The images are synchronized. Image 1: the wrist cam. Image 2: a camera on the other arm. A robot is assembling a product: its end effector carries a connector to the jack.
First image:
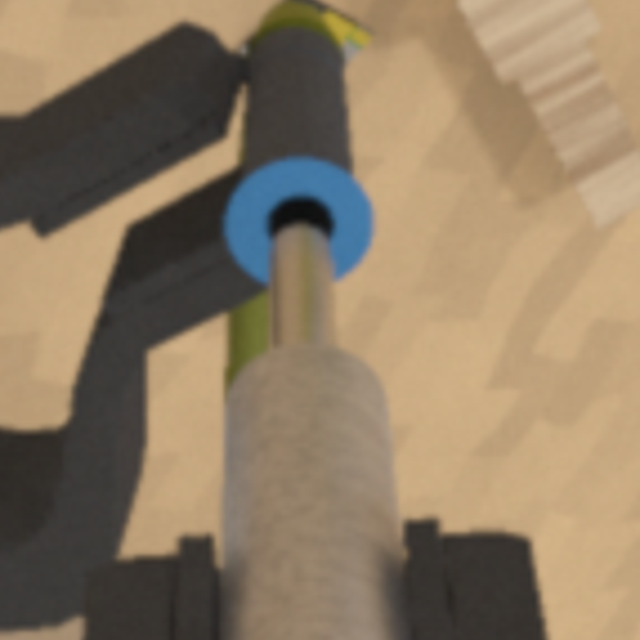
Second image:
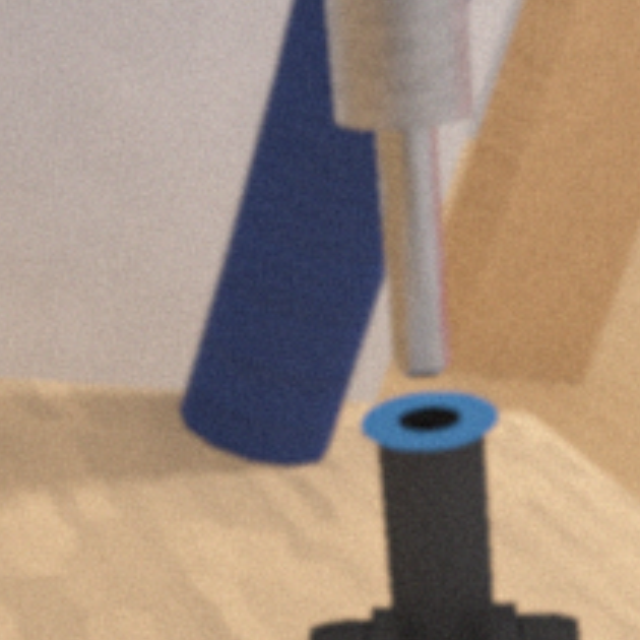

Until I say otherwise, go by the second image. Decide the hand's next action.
It's lined up and straight, so guide it straight in.
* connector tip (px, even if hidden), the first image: (300, 249)
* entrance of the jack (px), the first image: (300, 224)
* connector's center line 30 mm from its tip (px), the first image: (311, 551)
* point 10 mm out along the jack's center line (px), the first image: (303, 305)
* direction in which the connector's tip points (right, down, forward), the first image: [-0.04, -0.38, 0.92]
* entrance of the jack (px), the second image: (429, 419)
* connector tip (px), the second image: (422, 370)
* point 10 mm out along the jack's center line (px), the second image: (420, 284)
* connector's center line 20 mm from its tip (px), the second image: (403, 84)
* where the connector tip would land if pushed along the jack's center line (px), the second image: (426, 419)
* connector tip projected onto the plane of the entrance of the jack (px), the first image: (299, 221)

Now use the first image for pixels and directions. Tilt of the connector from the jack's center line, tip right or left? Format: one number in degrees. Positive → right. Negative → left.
0
